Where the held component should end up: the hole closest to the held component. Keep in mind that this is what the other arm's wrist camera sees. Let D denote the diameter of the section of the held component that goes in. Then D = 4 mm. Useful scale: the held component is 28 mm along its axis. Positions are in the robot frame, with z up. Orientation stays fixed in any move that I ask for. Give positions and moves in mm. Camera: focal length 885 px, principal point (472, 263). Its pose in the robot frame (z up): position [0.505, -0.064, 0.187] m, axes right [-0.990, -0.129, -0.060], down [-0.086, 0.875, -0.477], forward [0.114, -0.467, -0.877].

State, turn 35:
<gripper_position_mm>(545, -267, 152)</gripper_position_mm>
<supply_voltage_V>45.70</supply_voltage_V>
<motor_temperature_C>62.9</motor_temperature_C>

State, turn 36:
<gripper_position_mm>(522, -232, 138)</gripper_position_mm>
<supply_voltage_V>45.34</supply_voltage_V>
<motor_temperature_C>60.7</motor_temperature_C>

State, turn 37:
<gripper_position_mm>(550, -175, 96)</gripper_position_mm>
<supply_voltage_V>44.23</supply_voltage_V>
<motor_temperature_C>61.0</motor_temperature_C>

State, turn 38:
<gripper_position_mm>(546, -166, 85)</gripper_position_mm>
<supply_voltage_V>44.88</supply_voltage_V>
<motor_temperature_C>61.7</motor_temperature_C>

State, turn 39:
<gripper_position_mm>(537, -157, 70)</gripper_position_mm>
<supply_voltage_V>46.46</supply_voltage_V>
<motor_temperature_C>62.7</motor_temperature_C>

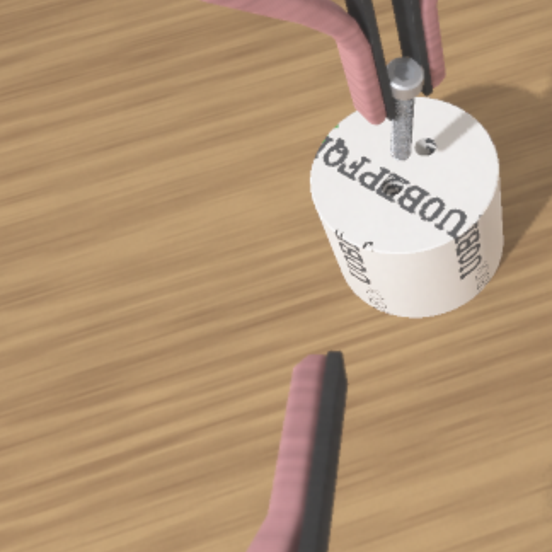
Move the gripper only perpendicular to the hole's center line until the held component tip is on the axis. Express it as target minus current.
(3, 0, 0)
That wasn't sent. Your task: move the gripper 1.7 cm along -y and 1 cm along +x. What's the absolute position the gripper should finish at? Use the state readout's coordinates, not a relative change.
(547, -174, 70)
